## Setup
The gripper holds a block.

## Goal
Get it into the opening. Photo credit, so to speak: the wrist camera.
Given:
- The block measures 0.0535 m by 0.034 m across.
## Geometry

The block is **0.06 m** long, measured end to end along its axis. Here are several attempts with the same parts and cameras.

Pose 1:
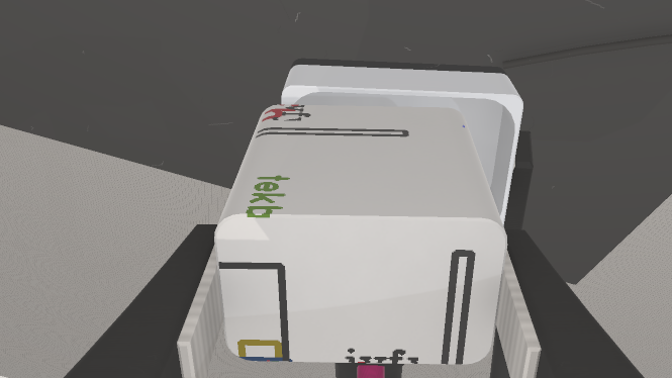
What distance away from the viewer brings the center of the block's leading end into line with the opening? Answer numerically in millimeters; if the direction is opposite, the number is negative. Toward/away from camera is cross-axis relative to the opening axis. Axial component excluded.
3.7

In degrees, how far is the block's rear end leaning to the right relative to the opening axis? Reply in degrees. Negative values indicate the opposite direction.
0

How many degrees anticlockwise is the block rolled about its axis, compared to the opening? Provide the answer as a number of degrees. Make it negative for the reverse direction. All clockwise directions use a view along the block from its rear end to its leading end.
1

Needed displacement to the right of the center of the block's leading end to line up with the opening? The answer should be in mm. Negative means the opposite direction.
9.7

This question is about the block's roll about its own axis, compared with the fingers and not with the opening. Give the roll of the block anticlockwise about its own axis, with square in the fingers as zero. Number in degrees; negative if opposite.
0

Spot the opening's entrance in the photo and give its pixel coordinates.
[398, 168]

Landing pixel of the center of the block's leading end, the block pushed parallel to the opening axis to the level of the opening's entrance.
[362, 157]

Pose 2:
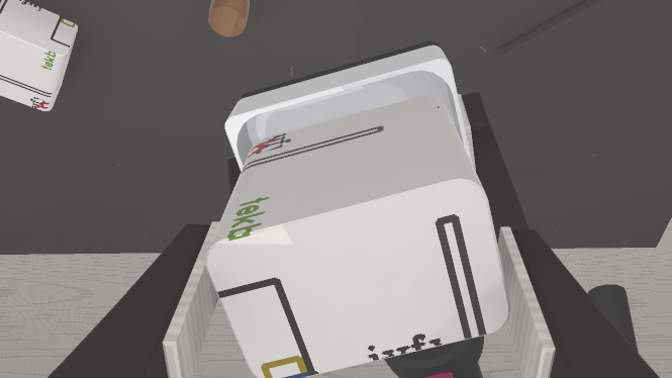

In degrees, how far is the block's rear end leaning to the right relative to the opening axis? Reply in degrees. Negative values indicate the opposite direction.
0

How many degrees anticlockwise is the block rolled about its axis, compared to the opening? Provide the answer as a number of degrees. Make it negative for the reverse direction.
0

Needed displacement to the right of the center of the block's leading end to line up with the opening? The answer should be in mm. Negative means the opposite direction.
-1.0

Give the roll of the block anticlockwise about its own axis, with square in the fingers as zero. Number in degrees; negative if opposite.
16

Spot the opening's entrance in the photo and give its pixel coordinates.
[355, 163]

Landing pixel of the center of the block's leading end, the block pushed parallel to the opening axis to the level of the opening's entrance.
[358, 163]

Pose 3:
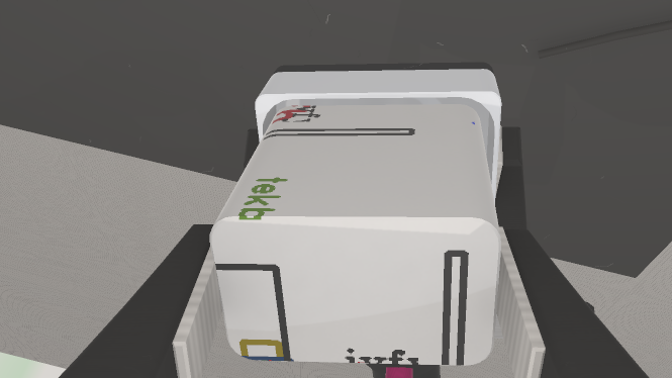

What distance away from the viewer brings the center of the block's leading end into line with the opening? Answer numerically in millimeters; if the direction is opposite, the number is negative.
3.1

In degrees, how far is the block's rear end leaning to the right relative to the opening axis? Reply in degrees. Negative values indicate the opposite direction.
0

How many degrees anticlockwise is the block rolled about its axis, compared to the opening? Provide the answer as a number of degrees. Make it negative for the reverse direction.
0

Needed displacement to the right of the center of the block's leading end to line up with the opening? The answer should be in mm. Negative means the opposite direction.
0.7

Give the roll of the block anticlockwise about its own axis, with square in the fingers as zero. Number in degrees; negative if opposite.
3

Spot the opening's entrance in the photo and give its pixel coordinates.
[378, 172]

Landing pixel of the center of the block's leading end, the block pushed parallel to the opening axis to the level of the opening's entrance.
[377, 161]

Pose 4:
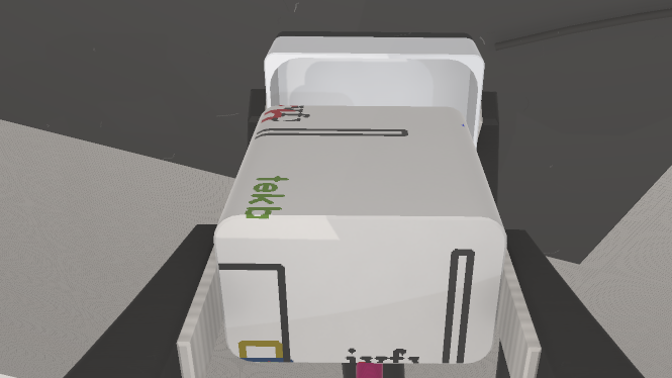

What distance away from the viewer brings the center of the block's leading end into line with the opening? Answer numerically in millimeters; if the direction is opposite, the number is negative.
-0.2

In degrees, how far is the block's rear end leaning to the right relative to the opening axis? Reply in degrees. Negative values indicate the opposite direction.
1

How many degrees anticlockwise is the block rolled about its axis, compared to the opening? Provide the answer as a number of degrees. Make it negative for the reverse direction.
0

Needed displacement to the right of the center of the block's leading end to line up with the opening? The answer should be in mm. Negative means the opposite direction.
2.9

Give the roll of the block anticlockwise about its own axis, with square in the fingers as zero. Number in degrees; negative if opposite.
1

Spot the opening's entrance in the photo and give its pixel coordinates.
[373, 127]

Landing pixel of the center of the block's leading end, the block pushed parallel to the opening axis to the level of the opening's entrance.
[363, 127]

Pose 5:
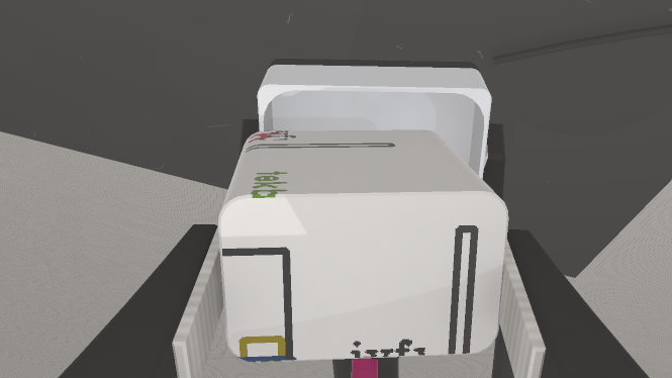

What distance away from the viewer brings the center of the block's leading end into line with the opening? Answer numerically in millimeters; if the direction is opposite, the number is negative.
-3.1

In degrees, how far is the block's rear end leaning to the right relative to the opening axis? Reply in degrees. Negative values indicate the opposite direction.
5

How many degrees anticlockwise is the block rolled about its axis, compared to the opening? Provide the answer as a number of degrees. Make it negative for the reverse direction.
0

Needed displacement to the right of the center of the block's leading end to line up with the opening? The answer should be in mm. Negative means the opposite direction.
7.5

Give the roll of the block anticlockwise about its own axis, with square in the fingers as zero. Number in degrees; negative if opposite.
0

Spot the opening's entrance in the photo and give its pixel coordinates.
[372, 162]

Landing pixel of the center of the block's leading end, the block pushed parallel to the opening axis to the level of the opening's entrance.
[346, 171]

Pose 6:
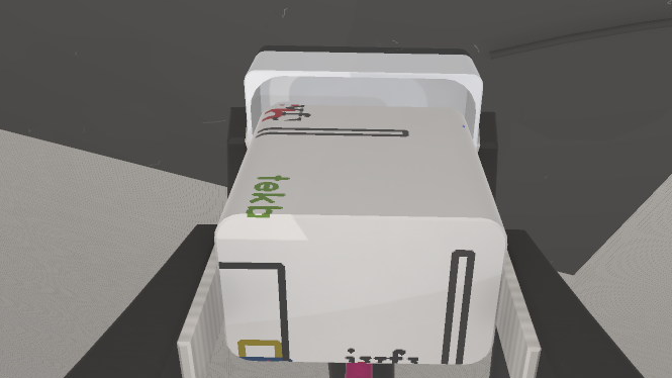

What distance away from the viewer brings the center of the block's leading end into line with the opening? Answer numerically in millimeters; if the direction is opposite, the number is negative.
0.0

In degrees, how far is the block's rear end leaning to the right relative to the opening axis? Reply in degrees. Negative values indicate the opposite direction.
0

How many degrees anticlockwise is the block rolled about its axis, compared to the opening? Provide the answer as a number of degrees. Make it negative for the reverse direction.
0

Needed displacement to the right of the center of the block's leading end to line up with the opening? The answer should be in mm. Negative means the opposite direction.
0.0

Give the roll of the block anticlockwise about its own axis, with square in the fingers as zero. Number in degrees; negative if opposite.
0

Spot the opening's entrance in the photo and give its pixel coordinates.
[362, 150]

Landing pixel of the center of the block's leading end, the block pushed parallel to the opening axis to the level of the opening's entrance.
[362, 150]

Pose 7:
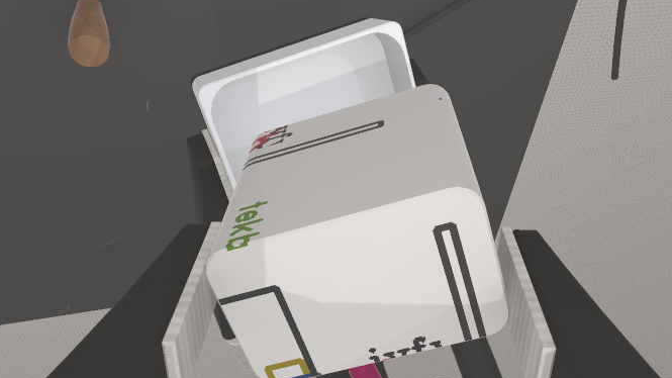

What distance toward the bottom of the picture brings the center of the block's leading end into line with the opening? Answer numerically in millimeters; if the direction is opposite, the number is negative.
-5.7

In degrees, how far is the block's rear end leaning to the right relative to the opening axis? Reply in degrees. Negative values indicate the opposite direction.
-18

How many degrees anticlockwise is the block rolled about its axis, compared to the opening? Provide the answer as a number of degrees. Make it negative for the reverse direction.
2

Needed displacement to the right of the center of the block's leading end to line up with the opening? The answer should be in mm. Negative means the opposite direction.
-2.3

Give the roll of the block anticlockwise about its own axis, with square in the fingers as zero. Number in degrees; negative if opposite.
18

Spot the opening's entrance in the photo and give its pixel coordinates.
[322, 124]

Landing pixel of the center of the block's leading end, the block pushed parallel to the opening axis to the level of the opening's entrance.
[330, 142]

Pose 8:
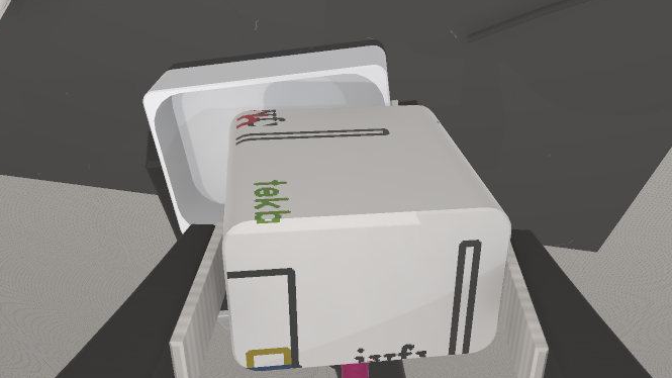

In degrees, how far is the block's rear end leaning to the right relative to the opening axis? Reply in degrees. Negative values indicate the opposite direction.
9

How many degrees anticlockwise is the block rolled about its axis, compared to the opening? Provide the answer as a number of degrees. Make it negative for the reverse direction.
-8

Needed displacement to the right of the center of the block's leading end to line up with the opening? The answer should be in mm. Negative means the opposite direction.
-15.7

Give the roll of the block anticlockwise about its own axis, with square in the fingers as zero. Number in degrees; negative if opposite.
0

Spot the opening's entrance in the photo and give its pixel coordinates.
[277, 158]

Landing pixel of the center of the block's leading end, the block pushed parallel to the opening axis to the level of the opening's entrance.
[335, 162]
